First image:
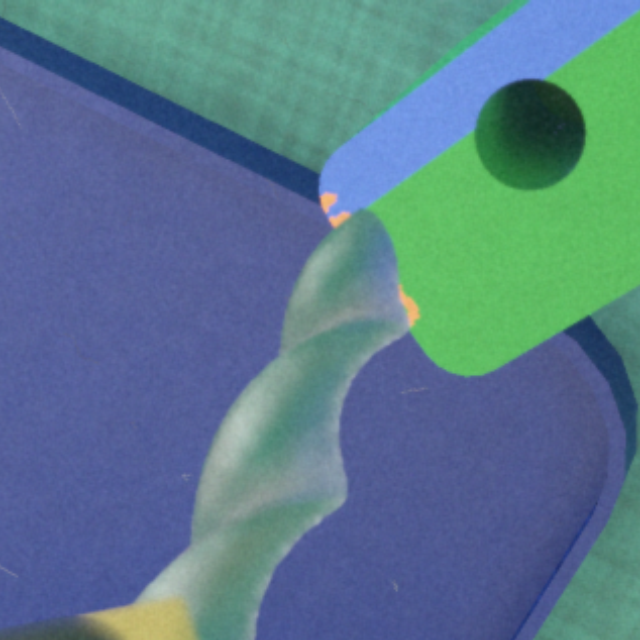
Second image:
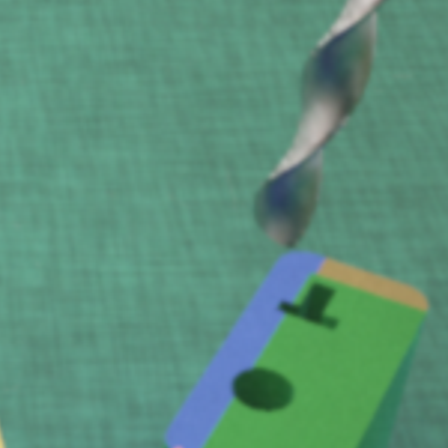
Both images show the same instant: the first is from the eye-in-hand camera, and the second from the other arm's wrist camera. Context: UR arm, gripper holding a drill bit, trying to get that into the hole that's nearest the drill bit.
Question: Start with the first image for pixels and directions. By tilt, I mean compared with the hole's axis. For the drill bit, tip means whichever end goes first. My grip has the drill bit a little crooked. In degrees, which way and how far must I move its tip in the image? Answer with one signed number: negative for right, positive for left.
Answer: -8°
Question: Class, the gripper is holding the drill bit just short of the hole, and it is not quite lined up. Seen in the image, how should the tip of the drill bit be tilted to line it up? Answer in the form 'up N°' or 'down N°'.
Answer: down 3°
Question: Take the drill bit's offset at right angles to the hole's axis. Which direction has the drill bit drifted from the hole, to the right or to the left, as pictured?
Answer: It has drifted to the left.
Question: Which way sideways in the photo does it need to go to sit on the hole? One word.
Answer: right
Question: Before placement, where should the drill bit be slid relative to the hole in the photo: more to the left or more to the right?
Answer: It should be slid more to the right.
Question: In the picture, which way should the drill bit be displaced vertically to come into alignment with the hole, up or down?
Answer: Up
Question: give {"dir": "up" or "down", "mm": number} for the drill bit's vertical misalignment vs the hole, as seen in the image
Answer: {"dir": "down", "mm": 0.7}
